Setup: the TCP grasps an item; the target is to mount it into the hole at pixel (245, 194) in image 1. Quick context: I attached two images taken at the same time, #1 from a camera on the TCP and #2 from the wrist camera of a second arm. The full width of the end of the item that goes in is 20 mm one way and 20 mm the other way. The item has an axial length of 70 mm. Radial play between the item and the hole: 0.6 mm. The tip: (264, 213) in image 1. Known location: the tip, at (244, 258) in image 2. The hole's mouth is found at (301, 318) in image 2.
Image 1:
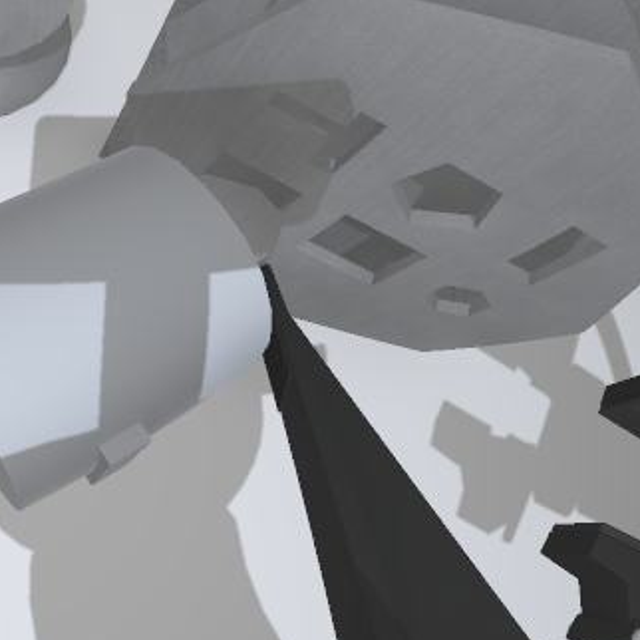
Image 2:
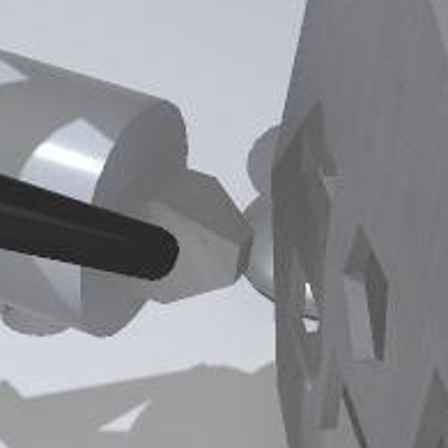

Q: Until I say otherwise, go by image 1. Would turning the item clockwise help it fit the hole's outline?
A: Yes.

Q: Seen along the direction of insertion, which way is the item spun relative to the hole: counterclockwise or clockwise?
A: It's spun counterclockwise.

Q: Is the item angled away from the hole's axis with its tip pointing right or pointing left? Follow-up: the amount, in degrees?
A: 31° right

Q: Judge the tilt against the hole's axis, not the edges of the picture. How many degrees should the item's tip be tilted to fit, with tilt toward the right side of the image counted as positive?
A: -31°

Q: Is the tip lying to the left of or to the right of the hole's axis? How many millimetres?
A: 5.5 mm right

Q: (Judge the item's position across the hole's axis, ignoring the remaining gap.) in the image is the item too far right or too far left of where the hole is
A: too far right

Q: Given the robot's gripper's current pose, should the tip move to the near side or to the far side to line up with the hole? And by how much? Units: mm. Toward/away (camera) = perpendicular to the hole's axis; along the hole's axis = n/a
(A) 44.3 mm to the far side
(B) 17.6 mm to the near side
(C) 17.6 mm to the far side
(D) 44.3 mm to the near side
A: C

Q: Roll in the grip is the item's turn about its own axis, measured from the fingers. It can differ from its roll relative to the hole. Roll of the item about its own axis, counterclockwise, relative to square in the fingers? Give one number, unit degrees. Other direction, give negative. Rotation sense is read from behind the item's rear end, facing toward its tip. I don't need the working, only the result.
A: -14

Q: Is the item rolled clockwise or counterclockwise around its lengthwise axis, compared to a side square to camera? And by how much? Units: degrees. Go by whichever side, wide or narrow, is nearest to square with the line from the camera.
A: 17° counterclockwise

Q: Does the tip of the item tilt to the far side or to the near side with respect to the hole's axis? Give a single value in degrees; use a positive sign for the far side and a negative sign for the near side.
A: 13

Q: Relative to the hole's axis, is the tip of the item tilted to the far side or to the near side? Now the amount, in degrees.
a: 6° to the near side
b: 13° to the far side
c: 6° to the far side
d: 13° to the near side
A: b
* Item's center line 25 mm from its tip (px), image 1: (170, 270)
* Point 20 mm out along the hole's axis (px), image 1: (217, 264)
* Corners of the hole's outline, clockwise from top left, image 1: (224, 154), (303, 196), (264, 228), (192, 190)
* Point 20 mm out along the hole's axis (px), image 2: (210, 327)
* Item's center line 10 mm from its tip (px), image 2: (198, 242)
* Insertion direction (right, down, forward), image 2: [0.98, -0.12, 0.18]
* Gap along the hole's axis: 13.4 mm
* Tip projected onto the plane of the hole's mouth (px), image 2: (309, 252)
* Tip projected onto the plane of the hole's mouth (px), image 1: (282, 162)

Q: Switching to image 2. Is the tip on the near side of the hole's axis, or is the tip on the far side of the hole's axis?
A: Near side

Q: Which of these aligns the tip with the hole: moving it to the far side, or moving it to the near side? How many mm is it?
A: 12.7 mm to the far side
